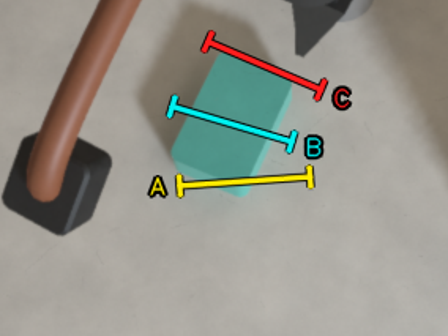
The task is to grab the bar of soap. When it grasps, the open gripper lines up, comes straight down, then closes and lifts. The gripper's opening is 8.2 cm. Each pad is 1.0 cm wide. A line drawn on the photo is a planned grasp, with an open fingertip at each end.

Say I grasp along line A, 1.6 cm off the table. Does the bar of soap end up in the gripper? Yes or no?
No
